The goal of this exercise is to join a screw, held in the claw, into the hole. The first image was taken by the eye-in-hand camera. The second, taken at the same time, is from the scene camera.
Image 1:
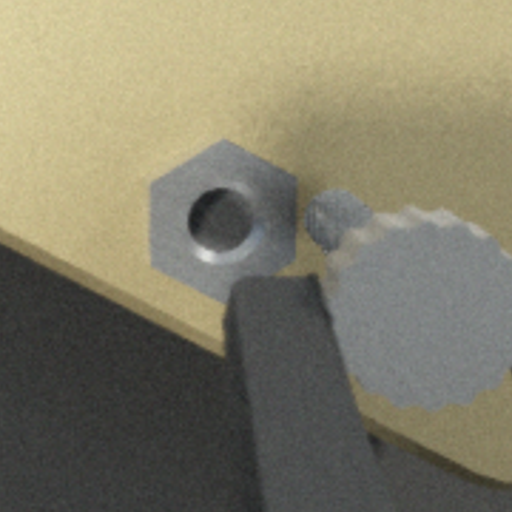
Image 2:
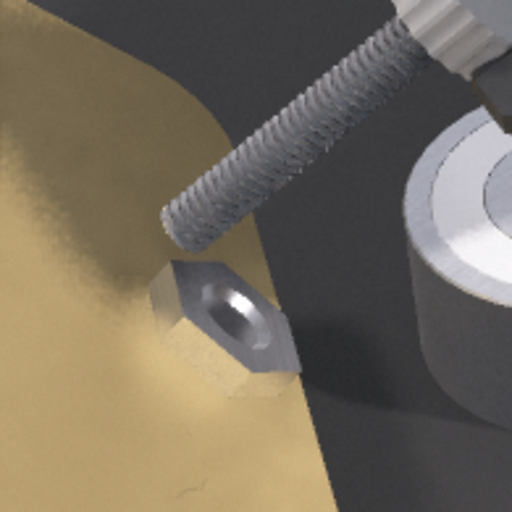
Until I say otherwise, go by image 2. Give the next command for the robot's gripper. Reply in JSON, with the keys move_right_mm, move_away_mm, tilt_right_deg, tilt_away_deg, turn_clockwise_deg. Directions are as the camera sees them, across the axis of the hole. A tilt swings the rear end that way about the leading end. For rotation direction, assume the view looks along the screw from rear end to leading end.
{"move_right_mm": 9.6, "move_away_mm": -4.8, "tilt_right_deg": -8, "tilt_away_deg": 4, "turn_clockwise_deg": 0}
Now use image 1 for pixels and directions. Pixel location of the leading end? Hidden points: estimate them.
[334, 218]
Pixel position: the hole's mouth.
[223, 221]
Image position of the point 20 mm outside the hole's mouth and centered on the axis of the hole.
[283, 264]
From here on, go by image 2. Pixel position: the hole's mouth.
[236, 315]
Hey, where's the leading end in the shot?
[182, 230]
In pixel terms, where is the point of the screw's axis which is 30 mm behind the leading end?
[401, 50]
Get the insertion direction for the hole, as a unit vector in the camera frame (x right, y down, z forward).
[-0.67, 0.72, 0.18]
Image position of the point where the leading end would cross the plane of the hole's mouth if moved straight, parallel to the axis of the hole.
[177, 235]
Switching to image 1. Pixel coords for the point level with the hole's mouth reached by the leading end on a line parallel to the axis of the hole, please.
[331, 216]
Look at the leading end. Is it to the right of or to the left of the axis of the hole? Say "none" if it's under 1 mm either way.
Right
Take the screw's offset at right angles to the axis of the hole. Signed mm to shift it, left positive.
11 mm
